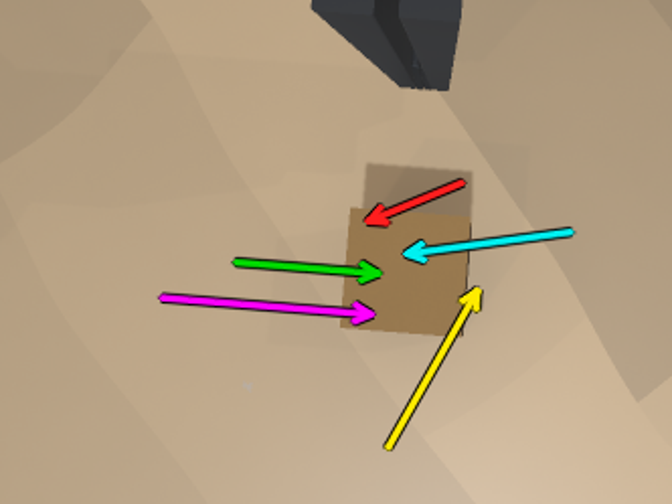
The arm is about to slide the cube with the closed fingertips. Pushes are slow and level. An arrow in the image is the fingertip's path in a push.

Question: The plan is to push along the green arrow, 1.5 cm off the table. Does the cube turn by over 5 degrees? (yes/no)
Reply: no
